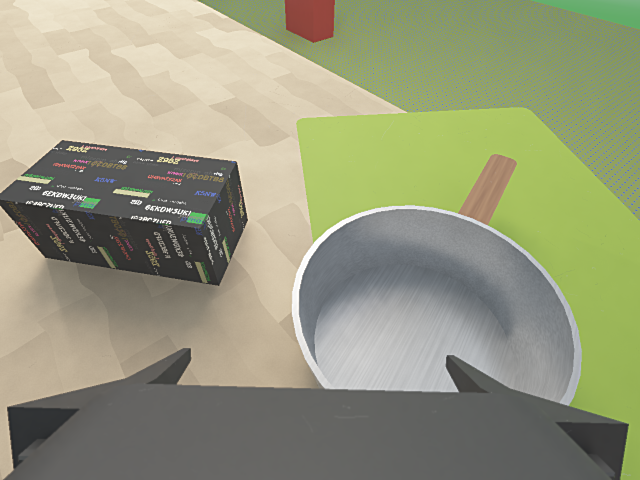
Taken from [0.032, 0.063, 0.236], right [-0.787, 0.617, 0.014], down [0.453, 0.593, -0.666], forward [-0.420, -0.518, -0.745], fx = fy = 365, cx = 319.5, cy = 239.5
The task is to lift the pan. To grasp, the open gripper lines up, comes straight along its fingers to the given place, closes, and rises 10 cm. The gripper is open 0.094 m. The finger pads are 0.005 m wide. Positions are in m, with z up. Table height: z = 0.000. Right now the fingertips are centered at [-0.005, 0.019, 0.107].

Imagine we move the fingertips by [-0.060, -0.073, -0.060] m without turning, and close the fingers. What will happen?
It swings in the fingers, since they grip too far from its center of mass.

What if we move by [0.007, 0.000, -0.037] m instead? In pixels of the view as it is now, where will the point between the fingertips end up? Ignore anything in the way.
[304, 403]
